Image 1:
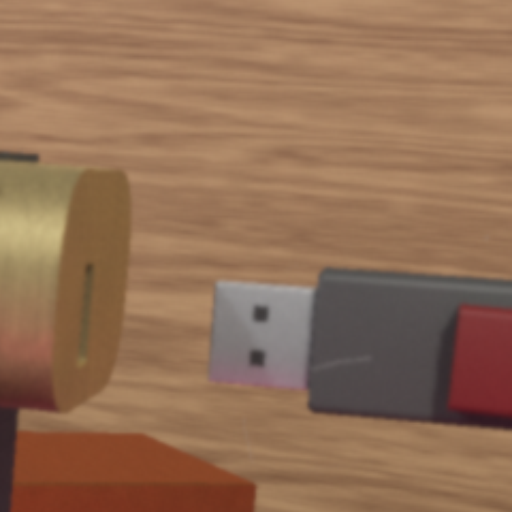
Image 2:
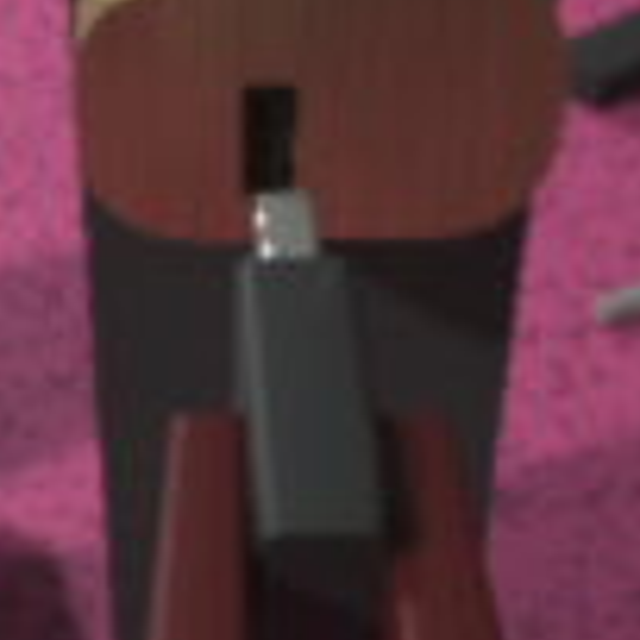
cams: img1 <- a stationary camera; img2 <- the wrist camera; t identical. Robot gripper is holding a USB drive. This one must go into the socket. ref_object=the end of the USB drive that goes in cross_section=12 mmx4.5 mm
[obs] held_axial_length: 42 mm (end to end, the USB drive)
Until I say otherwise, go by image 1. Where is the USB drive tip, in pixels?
(212, 330)
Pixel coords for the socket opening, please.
(86, 314)
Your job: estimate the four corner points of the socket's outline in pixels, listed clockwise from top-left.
(86, 263), (94, 261), (86, 363), (77, 367)
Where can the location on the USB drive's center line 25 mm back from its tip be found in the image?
(427, 347)
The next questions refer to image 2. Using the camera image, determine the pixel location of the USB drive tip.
(281, 247)
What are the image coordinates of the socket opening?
(269, 142)
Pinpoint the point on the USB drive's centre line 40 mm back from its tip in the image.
(319, 588)
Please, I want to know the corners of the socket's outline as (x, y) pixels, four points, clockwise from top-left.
(241, 85), (298, 84), (295, 197), (241, 197)
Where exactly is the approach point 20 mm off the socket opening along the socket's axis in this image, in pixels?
(276, 275)
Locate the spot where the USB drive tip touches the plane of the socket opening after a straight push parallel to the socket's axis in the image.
(275, 146)
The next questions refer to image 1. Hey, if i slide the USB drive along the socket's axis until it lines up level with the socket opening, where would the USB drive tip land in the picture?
(86, 317)
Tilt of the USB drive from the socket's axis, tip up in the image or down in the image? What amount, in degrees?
Down, 1.3°
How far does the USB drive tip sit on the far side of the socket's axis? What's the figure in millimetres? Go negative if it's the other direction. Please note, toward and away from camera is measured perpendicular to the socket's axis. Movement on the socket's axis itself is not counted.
1
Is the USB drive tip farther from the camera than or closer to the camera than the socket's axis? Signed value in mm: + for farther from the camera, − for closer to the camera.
1
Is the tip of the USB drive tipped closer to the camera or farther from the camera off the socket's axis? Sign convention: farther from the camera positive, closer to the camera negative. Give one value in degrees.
-1.5
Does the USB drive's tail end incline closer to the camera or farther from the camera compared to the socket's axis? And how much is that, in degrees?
Farther, 1.5°
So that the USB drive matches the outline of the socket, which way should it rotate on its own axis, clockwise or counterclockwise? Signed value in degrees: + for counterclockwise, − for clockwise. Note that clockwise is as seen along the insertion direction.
0.9
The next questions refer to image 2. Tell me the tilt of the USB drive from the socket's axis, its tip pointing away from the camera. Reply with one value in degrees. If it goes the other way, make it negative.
1.1
